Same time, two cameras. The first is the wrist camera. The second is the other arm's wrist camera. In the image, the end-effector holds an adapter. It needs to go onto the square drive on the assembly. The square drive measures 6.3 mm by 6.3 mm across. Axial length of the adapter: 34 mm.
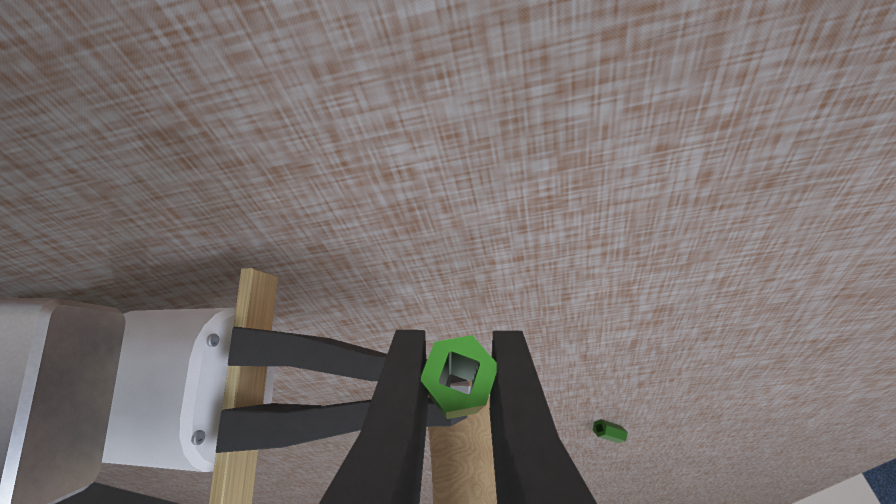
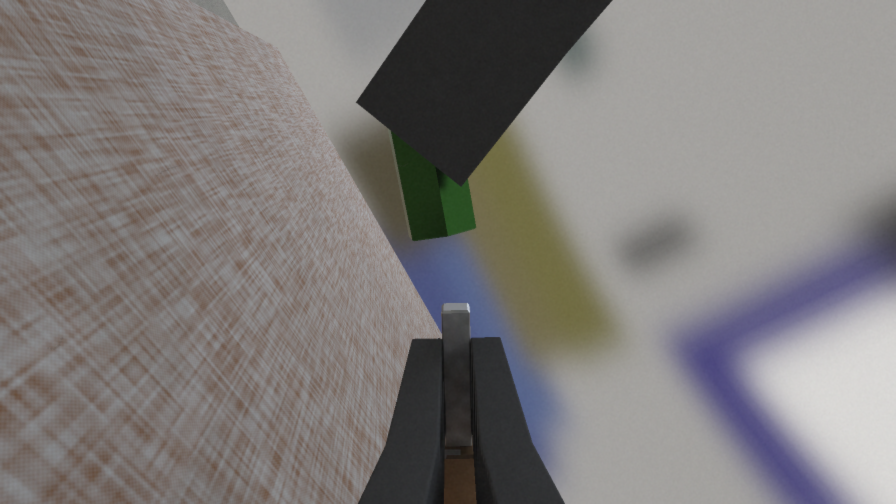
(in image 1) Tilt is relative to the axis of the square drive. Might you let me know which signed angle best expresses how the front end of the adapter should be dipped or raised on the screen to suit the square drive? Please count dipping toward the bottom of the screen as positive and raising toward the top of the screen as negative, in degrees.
-9°
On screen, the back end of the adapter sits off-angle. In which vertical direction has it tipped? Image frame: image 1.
Up
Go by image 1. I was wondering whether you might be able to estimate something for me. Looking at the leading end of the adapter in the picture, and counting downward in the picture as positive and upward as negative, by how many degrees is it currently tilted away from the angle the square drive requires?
+9°
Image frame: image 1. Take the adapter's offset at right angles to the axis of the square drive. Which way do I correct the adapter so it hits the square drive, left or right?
right
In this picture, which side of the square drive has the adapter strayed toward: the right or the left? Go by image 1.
It has strayed toward the left.
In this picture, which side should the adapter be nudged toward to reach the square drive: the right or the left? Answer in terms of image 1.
It should be nudged toward the right.
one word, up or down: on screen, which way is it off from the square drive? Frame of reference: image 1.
up
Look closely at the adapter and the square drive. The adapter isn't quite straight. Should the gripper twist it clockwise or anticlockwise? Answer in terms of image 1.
anticlockwise
